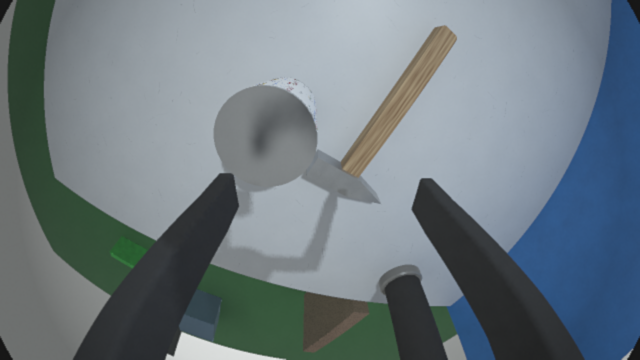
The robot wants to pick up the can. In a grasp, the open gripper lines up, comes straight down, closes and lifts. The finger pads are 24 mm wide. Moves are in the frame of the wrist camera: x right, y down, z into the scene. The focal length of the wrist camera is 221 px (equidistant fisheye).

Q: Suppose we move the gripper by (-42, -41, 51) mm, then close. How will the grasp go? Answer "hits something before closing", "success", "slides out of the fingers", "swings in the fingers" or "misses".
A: success
